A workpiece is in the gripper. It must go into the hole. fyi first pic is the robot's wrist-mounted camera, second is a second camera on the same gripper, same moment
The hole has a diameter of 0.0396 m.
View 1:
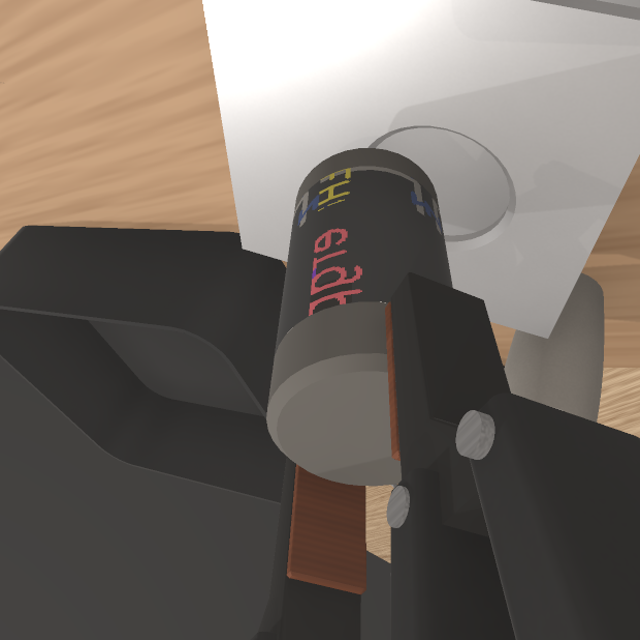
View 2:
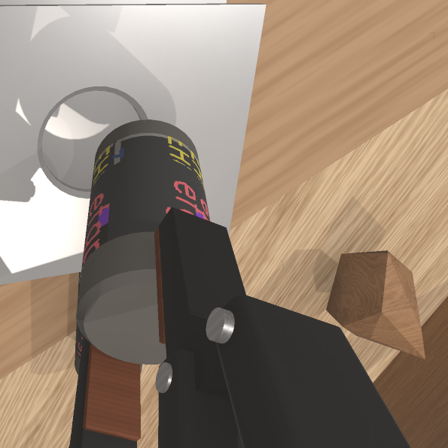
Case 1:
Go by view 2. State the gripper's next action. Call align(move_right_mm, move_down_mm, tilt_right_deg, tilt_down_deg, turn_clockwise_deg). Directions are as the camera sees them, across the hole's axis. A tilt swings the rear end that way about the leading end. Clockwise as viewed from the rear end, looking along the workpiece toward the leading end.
align(-14.6, -3.0, 18, -11, 0)
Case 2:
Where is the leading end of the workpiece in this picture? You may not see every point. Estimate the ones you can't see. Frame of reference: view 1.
(366, 207)
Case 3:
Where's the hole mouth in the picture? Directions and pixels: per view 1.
(433, 194)
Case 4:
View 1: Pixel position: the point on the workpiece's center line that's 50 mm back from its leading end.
(368, 348)
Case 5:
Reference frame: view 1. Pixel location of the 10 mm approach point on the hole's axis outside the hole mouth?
(423, 219)
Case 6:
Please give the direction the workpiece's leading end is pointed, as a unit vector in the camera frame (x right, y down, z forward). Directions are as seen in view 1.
[0.03, -0.65, 0.76]
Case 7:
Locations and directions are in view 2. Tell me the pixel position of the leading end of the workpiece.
(146, 162)
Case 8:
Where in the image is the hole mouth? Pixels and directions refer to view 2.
(96, 145)
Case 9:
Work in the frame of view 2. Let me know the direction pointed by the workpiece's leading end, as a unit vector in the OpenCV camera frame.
[0.03, -0.65, 0.76]
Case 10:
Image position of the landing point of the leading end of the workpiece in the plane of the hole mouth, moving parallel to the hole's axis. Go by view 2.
(133, 149)
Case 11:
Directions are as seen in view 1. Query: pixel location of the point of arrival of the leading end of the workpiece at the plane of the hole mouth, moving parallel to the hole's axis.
(382, 173)
